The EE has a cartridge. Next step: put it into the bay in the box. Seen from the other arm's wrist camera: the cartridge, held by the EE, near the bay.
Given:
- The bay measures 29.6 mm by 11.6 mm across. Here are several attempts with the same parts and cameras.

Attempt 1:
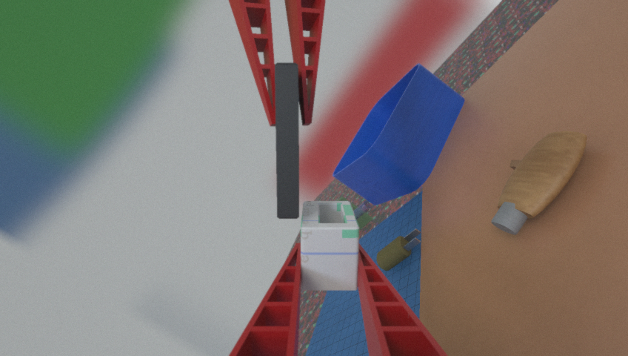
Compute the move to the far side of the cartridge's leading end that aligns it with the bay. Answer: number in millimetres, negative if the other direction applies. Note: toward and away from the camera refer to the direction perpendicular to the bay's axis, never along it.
2
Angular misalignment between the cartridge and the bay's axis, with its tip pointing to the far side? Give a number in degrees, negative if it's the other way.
-4
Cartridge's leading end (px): [289, 211]
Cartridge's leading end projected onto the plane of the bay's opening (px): [289, 213]
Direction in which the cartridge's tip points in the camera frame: [0.00, 0.99, 0.15]

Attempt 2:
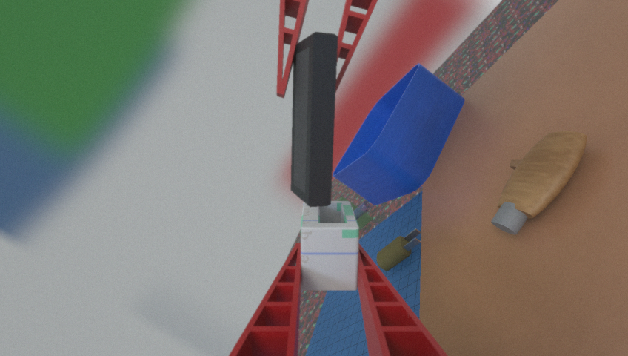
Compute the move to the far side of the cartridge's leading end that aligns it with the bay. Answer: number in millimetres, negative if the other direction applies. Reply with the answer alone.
14
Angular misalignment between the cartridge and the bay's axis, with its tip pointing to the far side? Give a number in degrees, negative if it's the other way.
-2
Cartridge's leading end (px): [309, 198]
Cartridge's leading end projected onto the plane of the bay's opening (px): [309, 222]
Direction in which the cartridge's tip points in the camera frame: [-0.03, 0.98, 0.19]

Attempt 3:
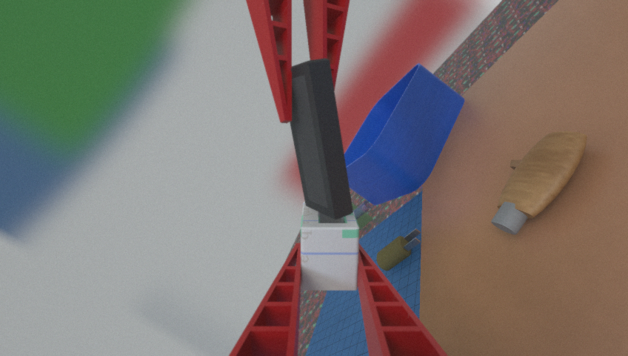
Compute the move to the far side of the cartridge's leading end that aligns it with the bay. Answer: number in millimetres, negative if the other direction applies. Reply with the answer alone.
5
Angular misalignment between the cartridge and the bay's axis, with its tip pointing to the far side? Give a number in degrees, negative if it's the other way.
2
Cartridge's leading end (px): [328, 210]
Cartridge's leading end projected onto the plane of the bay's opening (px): [328, 215]
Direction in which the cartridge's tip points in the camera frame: [0.17, 0.95, 0.25]

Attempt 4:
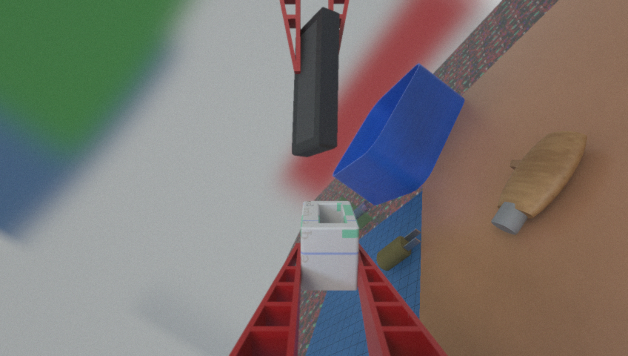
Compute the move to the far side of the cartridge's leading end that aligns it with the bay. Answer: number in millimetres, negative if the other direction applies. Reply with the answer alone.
-3
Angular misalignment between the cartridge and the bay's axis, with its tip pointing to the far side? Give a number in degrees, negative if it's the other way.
-20
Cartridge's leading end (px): [313, 152]
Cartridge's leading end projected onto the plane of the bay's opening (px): [313, 209]
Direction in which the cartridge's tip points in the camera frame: [-0.03, 0.99, -0.13]

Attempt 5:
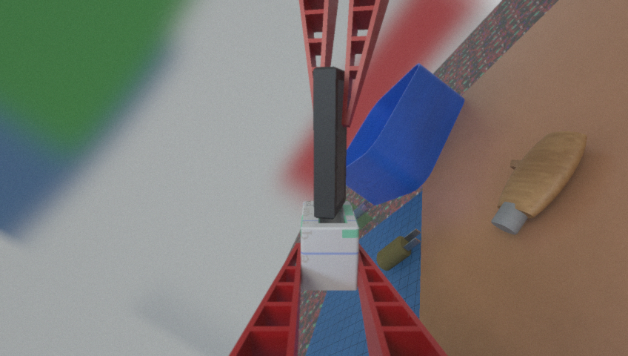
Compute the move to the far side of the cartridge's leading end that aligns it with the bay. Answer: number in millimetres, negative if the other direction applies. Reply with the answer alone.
-2
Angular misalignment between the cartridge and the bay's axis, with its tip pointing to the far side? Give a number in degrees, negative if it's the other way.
0
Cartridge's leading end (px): [330, 210]
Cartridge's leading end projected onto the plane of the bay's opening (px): [330, 210]
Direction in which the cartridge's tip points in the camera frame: [0.00, 0.97, 0.23]
